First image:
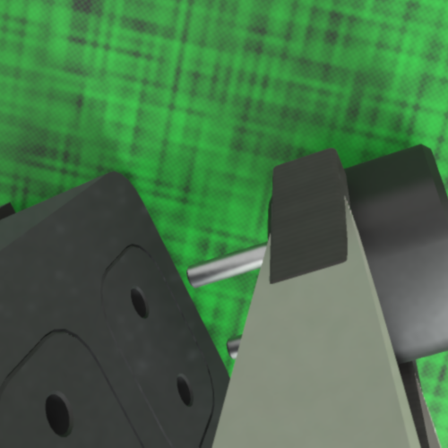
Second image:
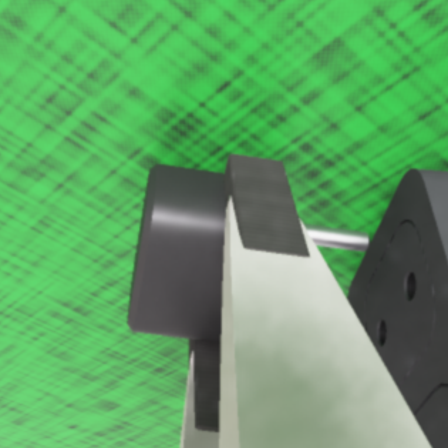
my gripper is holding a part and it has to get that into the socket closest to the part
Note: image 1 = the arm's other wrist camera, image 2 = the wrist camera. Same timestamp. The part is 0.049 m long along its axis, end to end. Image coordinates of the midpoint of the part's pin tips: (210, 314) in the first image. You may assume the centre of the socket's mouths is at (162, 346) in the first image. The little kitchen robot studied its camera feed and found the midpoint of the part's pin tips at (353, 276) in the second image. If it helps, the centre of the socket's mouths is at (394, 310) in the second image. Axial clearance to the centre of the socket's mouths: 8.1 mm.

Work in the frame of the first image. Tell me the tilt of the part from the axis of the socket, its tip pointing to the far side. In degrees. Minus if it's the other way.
-1.4
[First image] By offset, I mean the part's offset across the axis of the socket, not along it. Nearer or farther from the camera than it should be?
farther
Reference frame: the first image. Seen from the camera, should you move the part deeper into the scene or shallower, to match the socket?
Shallower
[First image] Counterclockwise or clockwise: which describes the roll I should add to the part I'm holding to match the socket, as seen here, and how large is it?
Clockwise, 16.8°.
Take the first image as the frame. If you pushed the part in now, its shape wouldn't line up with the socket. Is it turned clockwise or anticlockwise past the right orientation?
It's turned anticlockwise past it.
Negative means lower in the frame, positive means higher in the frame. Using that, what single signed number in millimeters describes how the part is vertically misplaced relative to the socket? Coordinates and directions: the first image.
+2.4 mm
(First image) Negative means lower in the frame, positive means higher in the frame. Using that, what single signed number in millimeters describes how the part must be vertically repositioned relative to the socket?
-2.4 mm
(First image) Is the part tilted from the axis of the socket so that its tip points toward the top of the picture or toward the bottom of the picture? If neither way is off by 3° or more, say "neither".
Up
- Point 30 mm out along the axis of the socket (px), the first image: (311, 289)
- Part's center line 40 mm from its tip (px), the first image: (411, 254)
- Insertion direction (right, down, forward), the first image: [-0.91, 0.38, 0.19]
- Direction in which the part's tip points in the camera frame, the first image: [-0.94, 0.31, 0.18]
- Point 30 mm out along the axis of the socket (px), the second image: (258, 298)
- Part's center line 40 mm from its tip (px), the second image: (179, 252)
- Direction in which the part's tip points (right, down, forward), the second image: [0.99, 0.14, 0.08]
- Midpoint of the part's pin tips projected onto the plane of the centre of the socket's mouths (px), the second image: (388, 279)
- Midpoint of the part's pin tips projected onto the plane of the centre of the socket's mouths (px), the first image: (173, 328)
